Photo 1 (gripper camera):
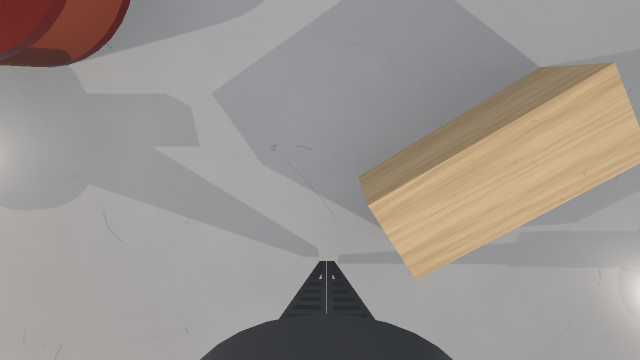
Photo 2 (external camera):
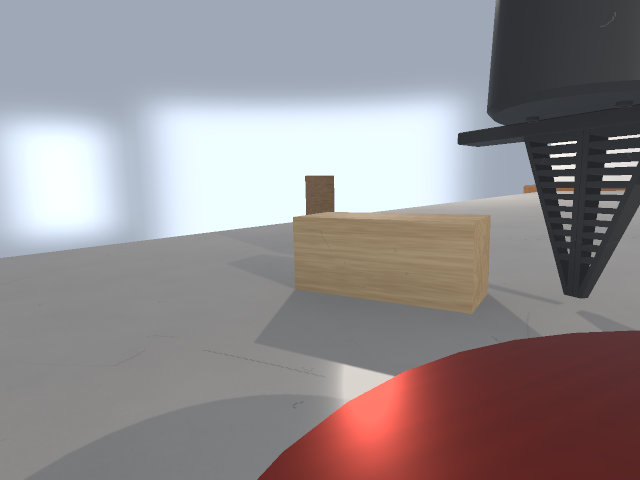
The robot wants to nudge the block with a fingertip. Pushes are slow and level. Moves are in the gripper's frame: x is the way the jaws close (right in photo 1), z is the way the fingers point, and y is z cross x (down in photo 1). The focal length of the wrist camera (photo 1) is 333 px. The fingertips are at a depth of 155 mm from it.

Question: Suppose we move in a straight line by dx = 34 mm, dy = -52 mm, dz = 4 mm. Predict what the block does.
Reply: It slides, and turns clockwise by about 15° (seen from above).

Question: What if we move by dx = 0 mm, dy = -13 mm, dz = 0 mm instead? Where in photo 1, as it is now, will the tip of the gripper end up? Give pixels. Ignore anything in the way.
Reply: (326, 241)

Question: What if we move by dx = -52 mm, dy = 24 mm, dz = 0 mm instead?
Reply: (222, 305)
